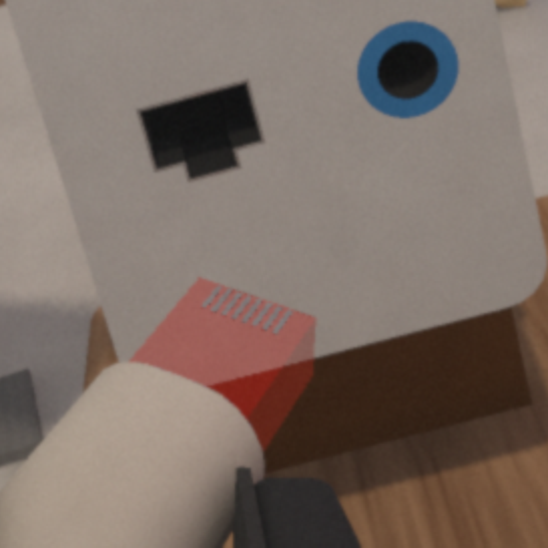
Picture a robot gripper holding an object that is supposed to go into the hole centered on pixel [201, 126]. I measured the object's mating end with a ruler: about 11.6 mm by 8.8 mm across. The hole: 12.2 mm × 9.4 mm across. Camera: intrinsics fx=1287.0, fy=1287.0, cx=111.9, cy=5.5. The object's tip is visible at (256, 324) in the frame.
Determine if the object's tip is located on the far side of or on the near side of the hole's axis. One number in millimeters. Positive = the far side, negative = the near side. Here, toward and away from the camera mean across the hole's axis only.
9.1
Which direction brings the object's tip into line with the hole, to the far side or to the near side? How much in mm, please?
near side, 9.1 mm
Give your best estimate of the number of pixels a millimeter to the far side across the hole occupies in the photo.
8.4
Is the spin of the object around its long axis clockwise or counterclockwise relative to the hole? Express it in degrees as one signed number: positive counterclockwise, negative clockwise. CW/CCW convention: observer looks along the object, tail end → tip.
-17.0
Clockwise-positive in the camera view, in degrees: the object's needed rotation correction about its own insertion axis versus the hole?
-17.0°
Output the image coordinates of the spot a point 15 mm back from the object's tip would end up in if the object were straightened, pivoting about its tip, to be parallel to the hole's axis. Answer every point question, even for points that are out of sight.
(281, 418)
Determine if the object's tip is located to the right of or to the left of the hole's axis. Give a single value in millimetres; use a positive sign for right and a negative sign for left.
0.3
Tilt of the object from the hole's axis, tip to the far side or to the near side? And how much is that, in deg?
near side, 1.4°
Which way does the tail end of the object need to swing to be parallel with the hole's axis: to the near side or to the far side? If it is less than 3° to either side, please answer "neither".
neither
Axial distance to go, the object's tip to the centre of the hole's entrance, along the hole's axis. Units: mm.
27.9 mm
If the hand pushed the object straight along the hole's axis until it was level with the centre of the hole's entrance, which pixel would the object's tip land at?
(222, 198)
